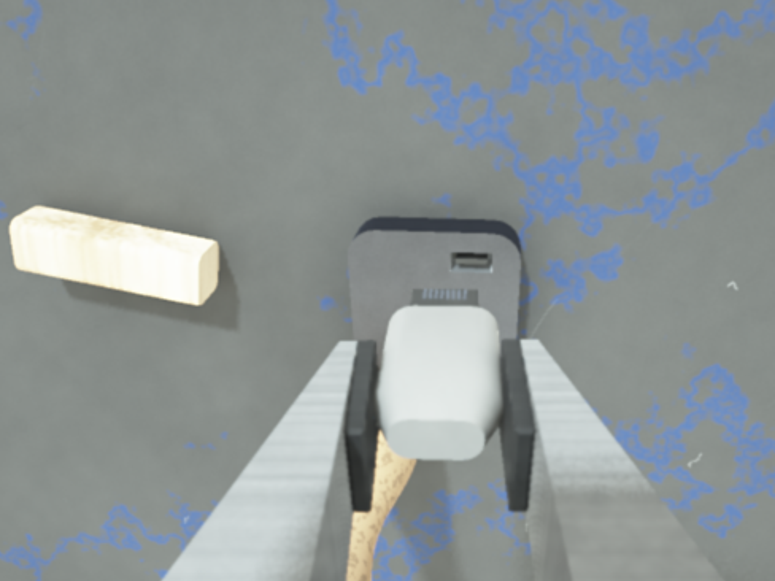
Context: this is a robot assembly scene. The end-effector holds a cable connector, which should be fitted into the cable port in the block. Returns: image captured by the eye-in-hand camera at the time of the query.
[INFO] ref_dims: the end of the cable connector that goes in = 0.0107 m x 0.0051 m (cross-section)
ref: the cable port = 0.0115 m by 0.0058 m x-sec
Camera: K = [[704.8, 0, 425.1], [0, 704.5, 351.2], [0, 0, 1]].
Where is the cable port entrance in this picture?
[471, 262]
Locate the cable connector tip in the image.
[445, 302]
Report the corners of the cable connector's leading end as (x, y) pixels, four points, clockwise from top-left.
[412, 287], [478, 288], [477, 316], [413, 315]
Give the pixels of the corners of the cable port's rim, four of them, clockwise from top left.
[450, 252], [492, 253], [492, 273], [450, 271]
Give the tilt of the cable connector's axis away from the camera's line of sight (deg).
26°
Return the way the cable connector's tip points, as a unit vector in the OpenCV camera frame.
[0.06, -0.50, 0.86]
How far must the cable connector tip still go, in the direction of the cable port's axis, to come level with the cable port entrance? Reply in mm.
73.0 mm
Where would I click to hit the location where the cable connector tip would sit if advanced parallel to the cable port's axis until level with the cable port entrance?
[471, 175]
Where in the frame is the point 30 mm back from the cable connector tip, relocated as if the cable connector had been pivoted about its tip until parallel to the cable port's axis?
[424, 405]
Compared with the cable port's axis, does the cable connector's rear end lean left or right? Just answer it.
Right
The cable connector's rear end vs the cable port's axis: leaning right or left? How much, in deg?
Right, 3°
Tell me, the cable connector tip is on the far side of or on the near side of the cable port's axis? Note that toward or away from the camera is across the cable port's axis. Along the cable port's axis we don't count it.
Near side
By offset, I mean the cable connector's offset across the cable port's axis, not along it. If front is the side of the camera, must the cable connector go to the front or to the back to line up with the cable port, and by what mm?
To the back, 23.7 mm.
